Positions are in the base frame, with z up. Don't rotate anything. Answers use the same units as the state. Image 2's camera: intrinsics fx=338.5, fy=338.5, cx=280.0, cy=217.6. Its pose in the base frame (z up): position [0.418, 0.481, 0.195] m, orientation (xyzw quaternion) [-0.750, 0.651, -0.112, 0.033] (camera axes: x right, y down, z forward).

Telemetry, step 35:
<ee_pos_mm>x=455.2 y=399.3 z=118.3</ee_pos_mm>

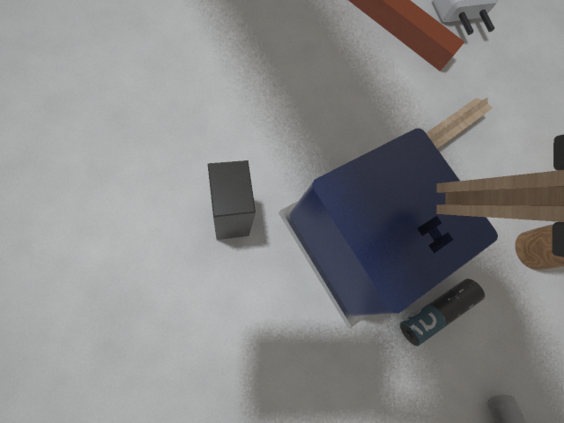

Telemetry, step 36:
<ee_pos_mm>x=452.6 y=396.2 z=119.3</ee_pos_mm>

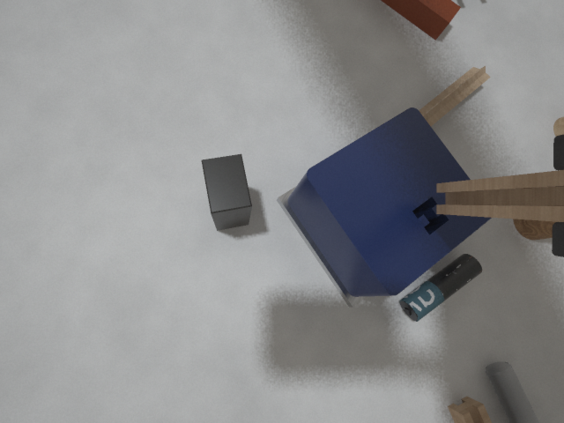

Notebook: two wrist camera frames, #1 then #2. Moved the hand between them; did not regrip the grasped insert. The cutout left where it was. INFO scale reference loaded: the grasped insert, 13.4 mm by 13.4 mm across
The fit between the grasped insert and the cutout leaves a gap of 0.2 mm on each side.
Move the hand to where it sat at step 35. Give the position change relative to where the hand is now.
x=2.6 y=3.1 z=-1.0

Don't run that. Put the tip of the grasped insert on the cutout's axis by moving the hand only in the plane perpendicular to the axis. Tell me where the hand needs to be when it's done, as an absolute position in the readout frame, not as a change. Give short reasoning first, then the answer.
Now at x=452.6 y=396.2 z=119.3
Move by x=-4.2 y=0.1 z=0.2
x: 452.6 - 4.2 = 448.4
y: 396.2 + 0.1 = 396.3
z: 119.3 + 0.2 = 119.5
=> x=448.4 y=396.3 z=119.5
